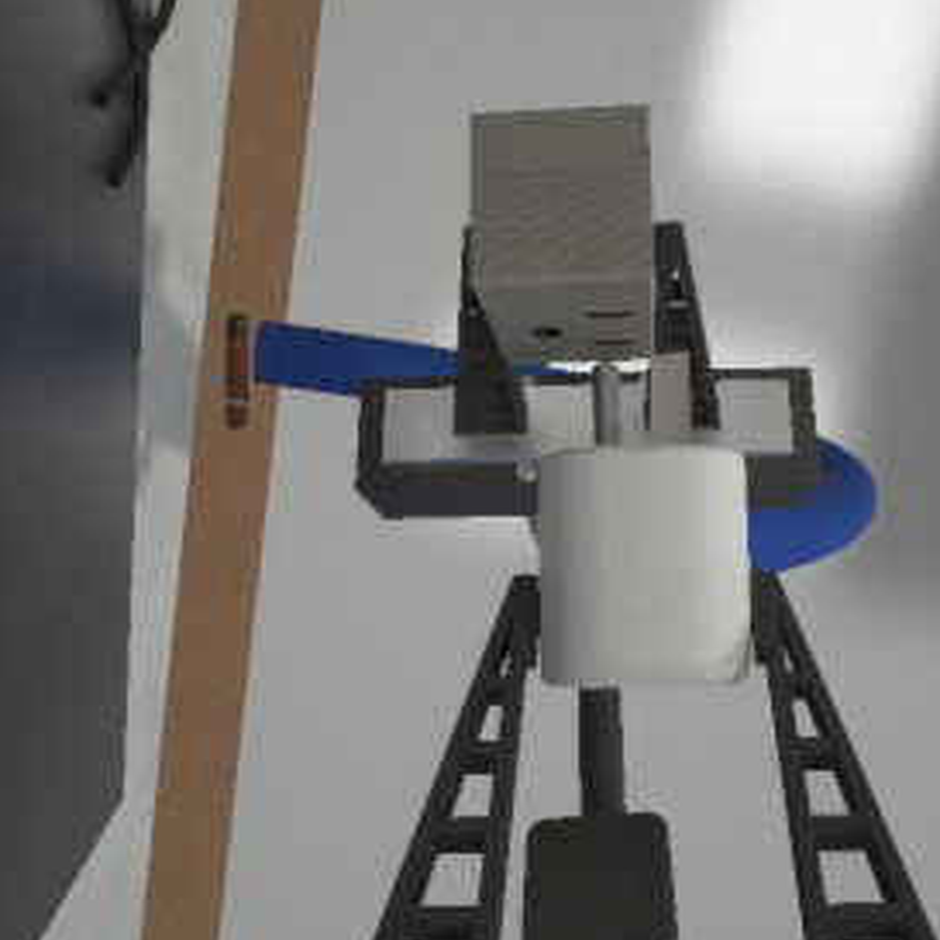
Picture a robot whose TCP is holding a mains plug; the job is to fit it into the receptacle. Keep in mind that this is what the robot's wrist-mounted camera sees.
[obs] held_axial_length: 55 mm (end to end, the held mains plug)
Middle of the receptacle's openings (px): [581, 331]
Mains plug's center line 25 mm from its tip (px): [642, 505]
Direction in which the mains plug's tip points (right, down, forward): [-0.02, -0.99, 0.16]
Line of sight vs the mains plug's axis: 74.1°
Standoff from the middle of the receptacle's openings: 4 mm
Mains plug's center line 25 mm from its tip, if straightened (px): [644, 503]
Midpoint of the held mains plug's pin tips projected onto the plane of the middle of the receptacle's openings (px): [638, 344]
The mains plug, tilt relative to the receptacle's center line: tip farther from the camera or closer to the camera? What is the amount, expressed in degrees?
3.4° closer
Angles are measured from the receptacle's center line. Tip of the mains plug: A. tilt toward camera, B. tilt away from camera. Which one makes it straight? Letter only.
B
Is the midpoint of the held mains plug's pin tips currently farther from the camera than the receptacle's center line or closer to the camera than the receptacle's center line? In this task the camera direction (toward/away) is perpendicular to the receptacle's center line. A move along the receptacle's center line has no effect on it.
Farther
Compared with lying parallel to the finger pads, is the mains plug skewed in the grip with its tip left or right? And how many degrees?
0.0°
